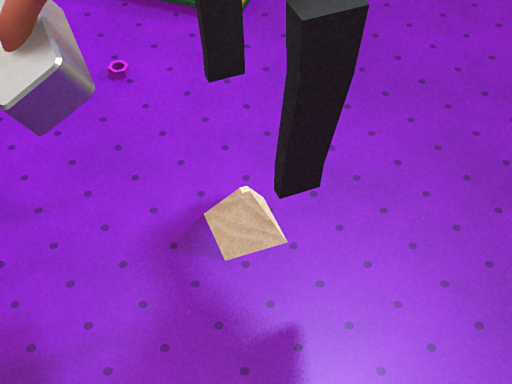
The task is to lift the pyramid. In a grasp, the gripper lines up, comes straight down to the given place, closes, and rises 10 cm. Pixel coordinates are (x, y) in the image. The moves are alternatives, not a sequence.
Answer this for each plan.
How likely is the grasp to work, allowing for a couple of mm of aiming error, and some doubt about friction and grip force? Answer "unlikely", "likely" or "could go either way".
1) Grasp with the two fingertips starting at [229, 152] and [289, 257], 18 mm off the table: could go either way
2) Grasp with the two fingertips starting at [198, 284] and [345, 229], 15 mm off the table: unlikely
